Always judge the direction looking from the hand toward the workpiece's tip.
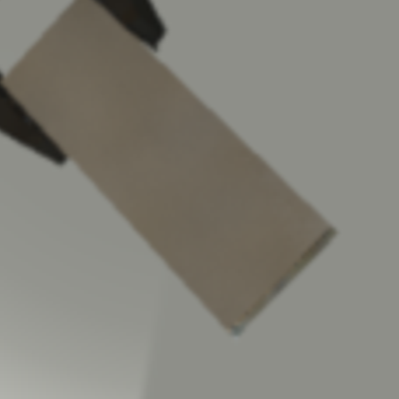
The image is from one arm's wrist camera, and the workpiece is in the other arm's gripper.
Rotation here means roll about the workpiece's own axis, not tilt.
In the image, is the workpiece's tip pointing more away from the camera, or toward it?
toward
